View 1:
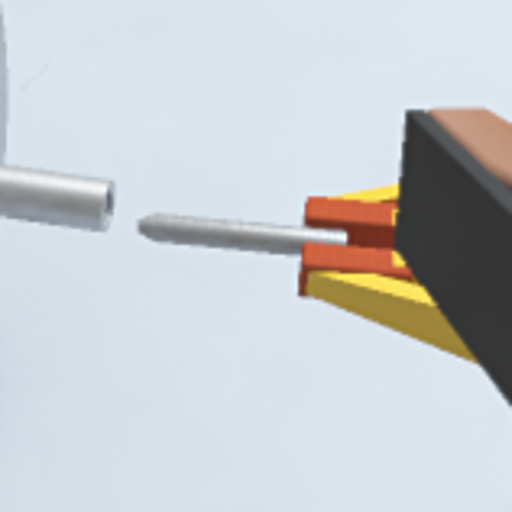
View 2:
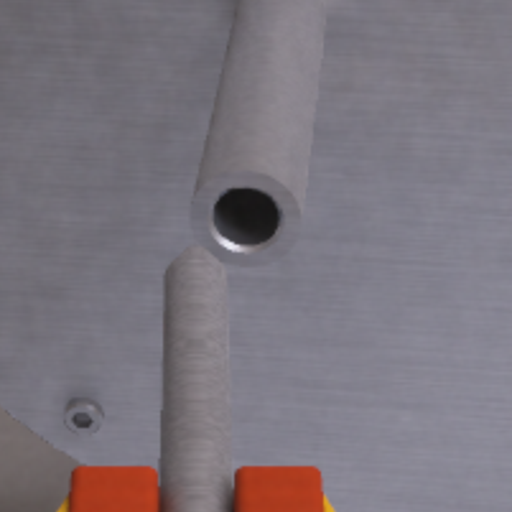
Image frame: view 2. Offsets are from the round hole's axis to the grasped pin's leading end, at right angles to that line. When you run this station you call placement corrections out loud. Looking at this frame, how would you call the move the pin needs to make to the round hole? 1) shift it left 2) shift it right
2
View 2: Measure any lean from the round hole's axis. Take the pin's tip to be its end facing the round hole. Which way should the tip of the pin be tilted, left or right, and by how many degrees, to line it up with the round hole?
Right, 7 degrees
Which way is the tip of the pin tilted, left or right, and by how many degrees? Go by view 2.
Left, 7 degrees
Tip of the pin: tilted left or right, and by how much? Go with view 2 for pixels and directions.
Left by 7°
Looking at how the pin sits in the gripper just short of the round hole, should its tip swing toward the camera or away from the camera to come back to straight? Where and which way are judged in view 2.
Its tip should swing 2° away from the camera.
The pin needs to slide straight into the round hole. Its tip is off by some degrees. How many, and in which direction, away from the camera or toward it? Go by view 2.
2 degrees, toward the camera.
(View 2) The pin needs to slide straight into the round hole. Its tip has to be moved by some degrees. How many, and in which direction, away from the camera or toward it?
2 degrees, away from the camera.
